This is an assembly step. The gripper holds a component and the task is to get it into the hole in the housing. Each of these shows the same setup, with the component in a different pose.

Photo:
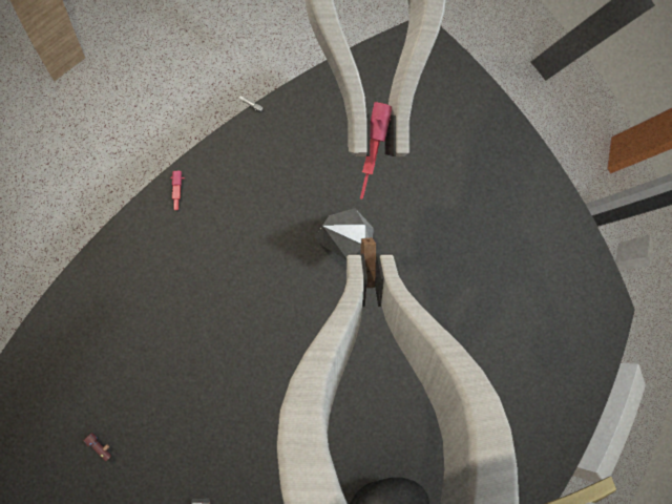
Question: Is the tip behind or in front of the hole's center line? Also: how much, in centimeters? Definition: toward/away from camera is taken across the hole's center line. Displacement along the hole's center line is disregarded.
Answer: 0.98 cm behind

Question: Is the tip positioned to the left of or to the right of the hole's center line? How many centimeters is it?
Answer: 0.34 cm left

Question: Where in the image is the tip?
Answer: [361, 198]

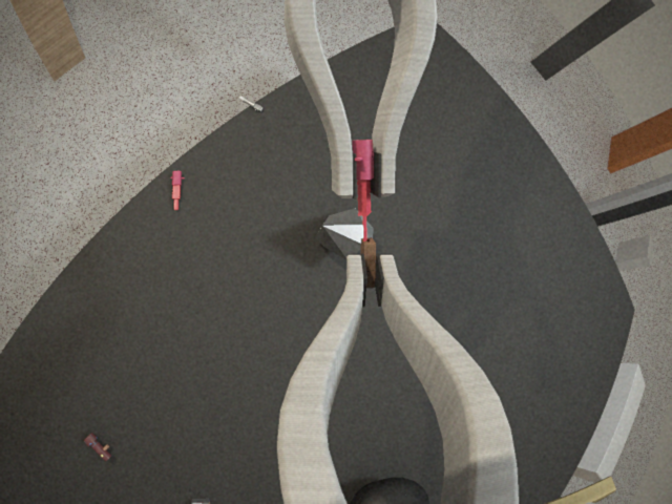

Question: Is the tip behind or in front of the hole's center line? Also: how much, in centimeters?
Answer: 0.08 cm in front

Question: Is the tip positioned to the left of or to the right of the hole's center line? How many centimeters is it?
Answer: 0.15 cm left

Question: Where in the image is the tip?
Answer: [365, 240]

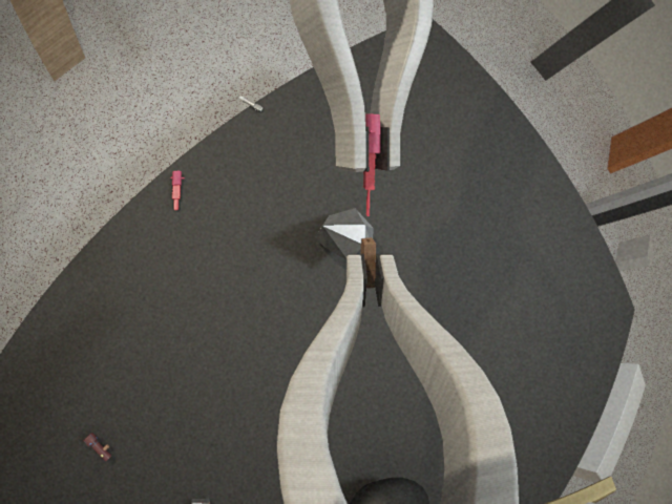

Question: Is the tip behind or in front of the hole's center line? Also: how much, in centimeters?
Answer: 0.18 cm behind

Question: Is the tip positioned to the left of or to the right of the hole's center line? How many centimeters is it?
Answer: 0.04 cm left

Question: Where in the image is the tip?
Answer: [367, 215]

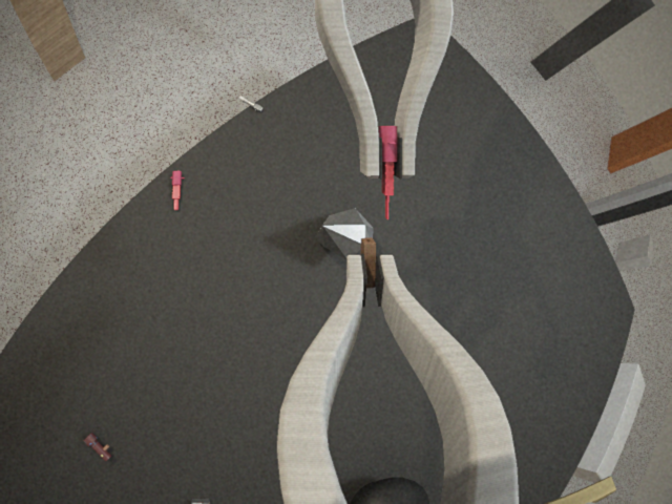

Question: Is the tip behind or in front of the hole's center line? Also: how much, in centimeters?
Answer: 1.50 cm behind

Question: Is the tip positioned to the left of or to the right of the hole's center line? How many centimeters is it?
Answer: 0.92 cm right

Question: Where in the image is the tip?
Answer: [386, 218]

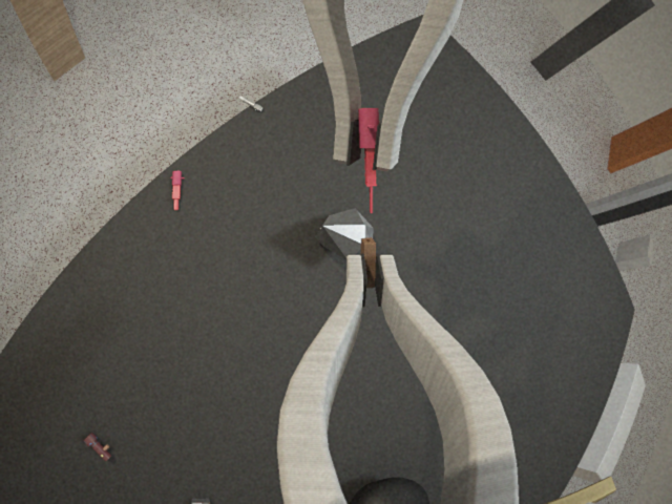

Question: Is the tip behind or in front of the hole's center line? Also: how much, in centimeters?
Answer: 0.13 cm in front

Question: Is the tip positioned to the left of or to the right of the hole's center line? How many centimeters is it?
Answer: 0.12 cm right

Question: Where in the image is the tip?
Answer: [371, 212]

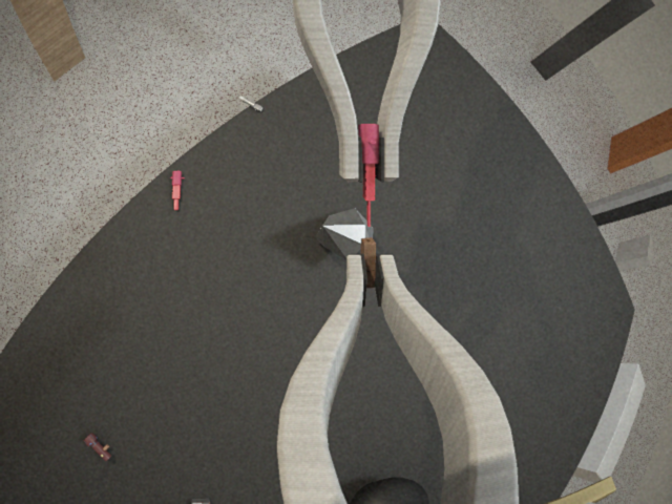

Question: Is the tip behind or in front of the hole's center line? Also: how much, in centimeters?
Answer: 0.00 cm

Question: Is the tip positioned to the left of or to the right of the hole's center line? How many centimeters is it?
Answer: 0.00 cm

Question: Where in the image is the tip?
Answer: [368, 225]
